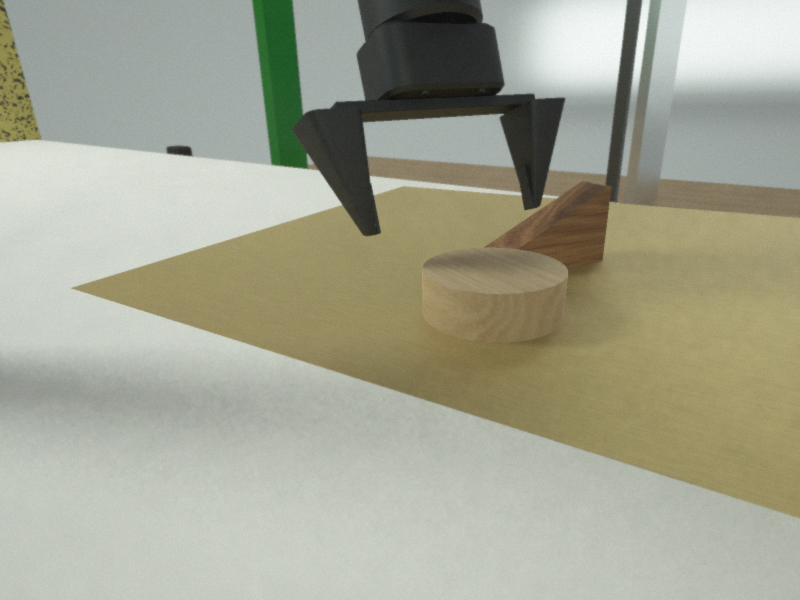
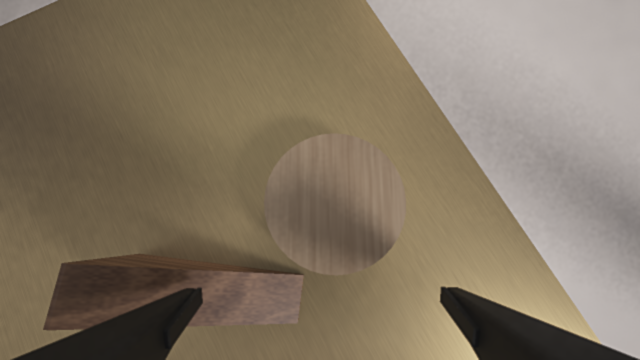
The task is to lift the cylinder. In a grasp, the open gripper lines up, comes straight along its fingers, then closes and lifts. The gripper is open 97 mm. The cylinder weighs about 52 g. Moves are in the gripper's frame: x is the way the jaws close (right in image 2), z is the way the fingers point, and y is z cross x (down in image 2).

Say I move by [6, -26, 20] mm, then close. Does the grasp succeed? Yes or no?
No
